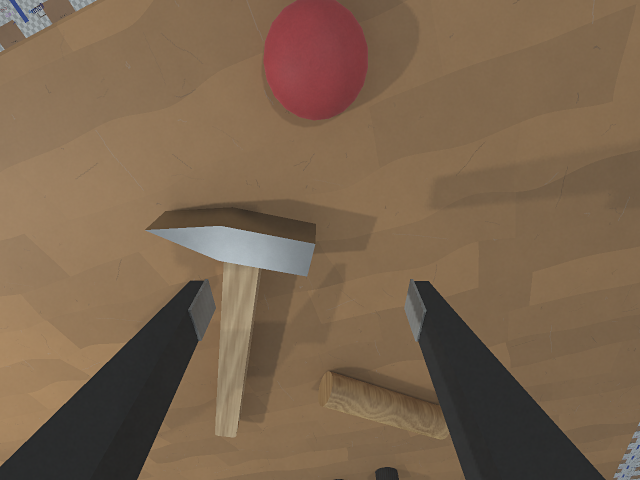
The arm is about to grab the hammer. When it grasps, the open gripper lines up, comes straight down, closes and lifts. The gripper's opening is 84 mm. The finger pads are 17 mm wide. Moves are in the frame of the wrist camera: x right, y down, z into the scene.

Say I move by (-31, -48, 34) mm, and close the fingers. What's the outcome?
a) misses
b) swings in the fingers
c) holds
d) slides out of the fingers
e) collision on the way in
a

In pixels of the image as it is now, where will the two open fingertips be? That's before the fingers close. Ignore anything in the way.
(179, 195) and (331, 195)

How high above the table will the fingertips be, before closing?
16 mm
